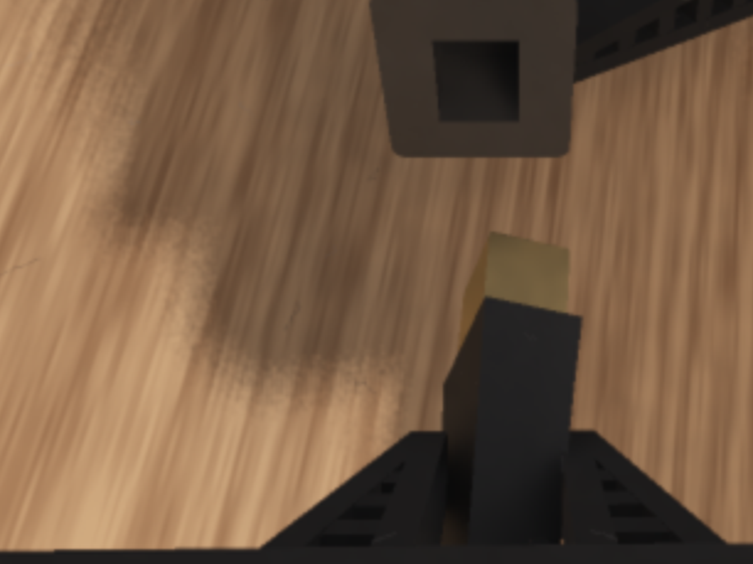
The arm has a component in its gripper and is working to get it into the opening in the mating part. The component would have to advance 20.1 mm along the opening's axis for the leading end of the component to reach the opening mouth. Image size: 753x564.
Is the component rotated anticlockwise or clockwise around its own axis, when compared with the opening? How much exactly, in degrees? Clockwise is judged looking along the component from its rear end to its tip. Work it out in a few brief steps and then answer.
Across its tip, its midline runs from (478, 260) to (551, 276)
Matched to the opening, that would run from (477, 266) to (553, 270)
So it's rolled about 16° clockwise
Answer: 16° clockwise
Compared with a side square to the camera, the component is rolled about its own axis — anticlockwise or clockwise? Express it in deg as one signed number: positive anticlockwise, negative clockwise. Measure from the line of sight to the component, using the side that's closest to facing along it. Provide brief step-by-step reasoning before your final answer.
Across its tip, its midline runs from (478, 260) to (551, 276)
Square to the camera, that would run from (477, 265) to (553, 271)
So it's rolled about 13° clockwise
Answer: -13
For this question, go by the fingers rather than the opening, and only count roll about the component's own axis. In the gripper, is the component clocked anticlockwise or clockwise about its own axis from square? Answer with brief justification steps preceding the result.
Across its tip, its midline runs from (478, 260) to (551, 276)
Square in the fingers, that would run from (477, 266) to (553, 270)
So it's rolled about 16° clockwise
Answer: Clockwise
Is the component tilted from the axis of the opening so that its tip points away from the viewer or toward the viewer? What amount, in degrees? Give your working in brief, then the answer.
If it were straight, the component would be seen about 54° from end-on
It's seen about 55° from end-on
Its rear end leans 55 - 54 = 1° away from the viewer, so its tip points toward the viewer
Answer: 1° toward
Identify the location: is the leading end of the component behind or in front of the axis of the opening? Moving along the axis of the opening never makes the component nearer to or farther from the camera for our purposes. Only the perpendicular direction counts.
Behind
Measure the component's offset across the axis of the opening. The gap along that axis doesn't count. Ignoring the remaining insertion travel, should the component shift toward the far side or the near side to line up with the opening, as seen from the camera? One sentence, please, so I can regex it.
It should shift toward the near side.
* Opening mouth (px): (477, 82)
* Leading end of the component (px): (515, 268)
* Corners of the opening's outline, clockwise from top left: (431, 40), (518, 40), (519, 121), (439, 121)
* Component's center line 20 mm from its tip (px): (504, 406)
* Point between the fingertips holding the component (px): (502, 461)
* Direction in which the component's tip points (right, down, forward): [0.05, -0.87, 0.49]
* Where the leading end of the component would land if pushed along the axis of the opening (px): (515, 149)
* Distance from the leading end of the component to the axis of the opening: 13.3 mm
